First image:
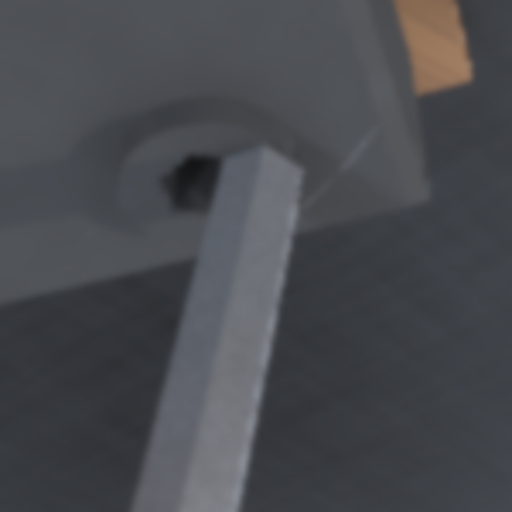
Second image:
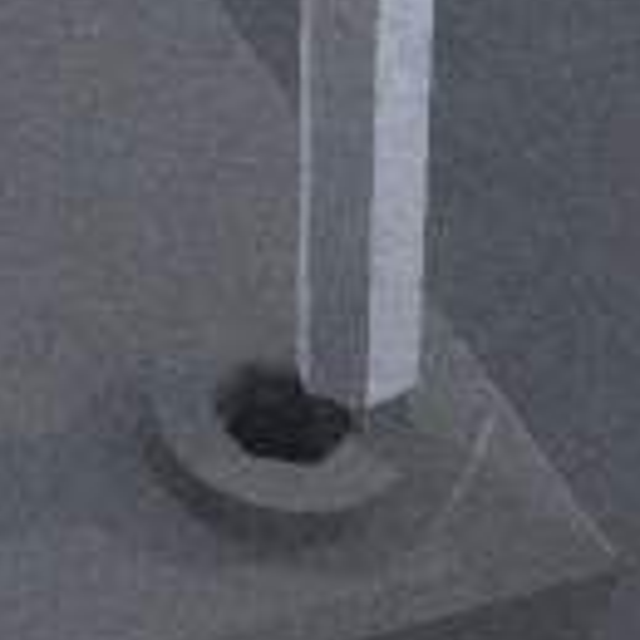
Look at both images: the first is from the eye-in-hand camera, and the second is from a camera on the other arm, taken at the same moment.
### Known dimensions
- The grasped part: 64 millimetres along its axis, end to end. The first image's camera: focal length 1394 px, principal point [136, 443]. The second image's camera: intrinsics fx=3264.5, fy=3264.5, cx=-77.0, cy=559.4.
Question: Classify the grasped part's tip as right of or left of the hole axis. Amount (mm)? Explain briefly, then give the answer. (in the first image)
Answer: Tip at [261, 178], hole at [206, 189]
Gap along the axis ≈ 0.9 mm
Pushed straight in, it lands at [261, 170]
Its miss has a component of 55.0 px right
Scale that way ≈ 11.77 px/mm
Offset = 55.0 / 11.77 = 4.7 mm
So: right, 4.7 mm
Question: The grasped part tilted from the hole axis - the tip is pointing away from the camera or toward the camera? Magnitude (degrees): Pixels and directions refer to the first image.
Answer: away, 11 deg
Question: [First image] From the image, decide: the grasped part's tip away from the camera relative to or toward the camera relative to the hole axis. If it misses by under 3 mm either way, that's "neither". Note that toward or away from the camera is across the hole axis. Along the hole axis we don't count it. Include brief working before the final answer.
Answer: The first image: tip at [261, 178], hole at [206, 189]
The second image: tip at [357, 376], hole at [282, 412]
Let g be the gap along the axis, d the offset away from the first image's camera, and s the offset to the right in the first image
s ≈ 4.7 mm
In the first image it looks -0.7 mm out along the axis: 0.74 g + 0.68 d - 0.02 s = -0.7
In the second image it looks 3.2 mm out along the axis: 0.72 g - 0.64 d + 0.27 s = 3.2
Solving: g = 1.0 mm, d = -1.9 mm
So: neither
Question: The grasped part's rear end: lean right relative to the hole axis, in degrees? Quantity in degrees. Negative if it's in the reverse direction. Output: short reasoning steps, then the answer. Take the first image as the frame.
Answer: Tip at [261, 178]
30 mm back along its center line: [203, 435]
If it were straight, that would be at [275, 486]
The difference has a component of 70.6 px left
At about 14.07 px/mm, that's 70.6 / 14.07 = 5.0 mm
Its rear end leans asin(5.0 / 30) = 10° that way, so its tip points right
So: -10
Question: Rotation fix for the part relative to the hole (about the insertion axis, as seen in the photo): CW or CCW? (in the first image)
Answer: CCW
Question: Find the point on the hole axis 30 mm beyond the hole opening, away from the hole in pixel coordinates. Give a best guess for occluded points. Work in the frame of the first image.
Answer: [211, 490]
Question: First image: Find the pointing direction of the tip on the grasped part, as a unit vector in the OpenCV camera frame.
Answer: [0.20, -0.72, 0.66]
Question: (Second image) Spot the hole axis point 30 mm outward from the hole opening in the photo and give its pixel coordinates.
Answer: [406, 5]
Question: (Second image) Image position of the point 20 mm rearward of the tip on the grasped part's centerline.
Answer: [364, 77]
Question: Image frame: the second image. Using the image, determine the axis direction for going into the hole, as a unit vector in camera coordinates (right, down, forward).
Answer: [-0.13, 0.66, 0.74]
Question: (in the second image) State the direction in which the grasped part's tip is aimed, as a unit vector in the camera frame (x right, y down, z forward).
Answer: [0.06, 0.78, 0.63]
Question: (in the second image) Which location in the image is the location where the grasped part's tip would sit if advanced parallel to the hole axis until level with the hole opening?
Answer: [353, 387]
